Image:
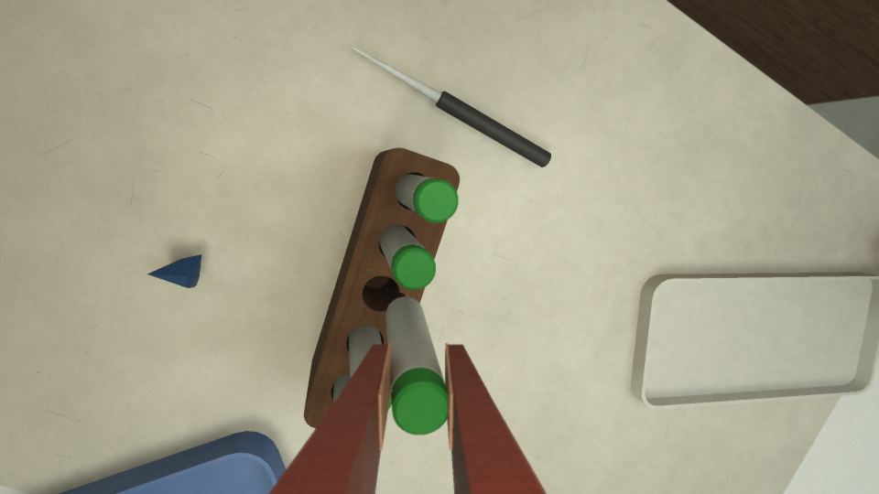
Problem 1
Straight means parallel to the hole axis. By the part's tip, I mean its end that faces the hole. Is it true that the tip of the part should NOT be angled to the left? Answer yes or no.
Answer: no
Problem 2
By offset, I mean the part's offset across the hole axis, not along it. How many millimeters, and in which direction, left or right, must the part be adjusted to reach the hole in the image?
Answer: 8.5 mm, left
